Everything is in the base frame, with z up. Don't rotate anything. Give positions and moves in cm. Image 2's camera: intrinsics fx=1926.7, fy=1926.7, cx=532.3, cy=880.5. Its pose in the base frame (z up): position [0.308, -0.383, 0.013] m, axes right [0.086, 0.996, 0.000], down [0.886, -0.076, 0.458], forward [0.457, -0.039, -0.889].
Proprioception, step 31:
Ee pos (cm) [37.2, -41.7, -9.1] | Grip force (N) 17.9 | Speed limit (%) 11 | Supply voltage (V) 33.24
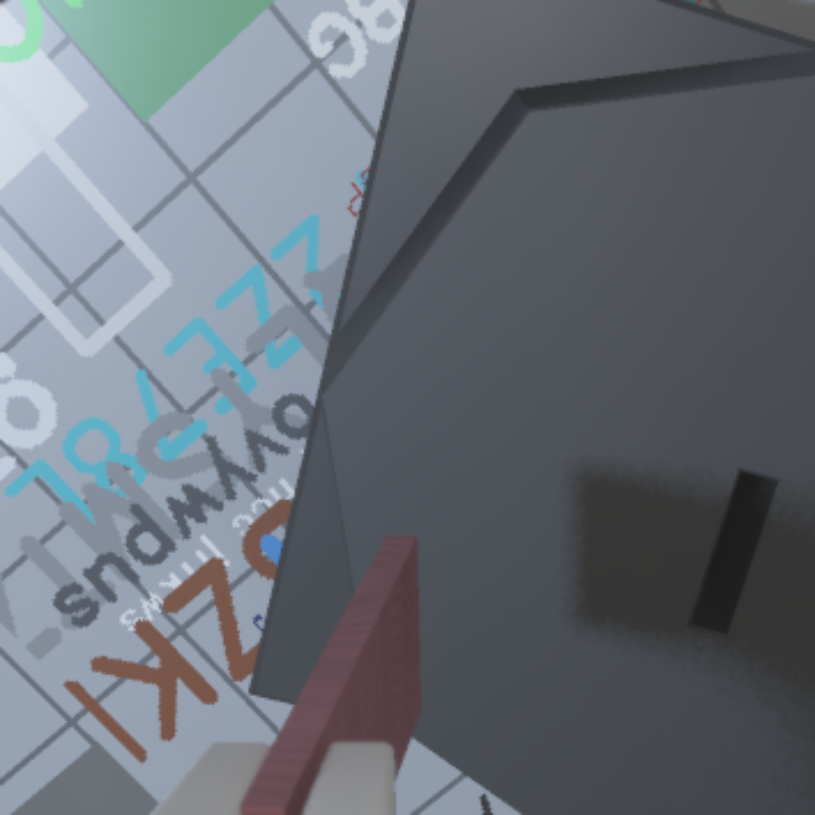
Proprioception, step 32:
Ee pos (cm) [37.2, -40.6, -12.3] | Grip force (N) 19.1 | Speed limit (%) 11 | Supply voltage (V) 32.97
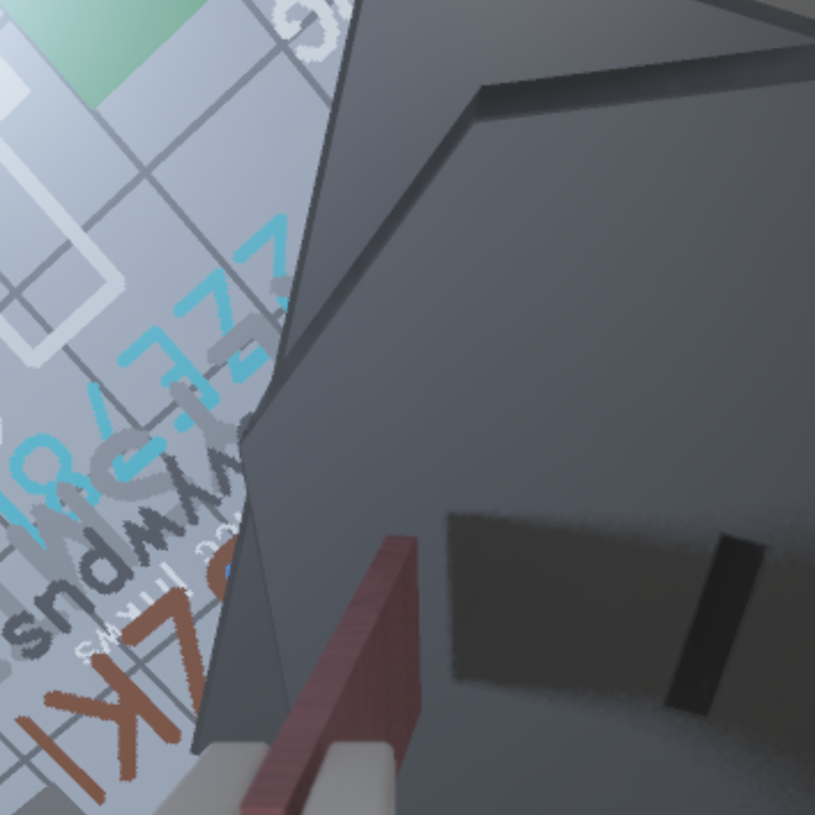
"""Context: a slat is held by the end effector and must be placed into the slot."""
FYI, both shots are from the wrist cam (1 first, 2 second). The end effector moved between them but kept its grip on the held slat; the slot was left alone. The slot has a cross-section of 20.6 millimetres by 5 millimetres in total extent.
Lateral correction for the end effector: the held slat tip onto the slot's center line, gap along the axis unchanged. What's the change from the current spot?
[0.8, 3.3, 0.0]
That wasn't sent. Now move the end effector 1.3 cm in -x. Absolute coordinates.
[35.9, -40.6, -12.3]
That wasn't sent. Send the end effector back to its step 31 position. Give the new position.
[37.2, -41.7, -9.1]
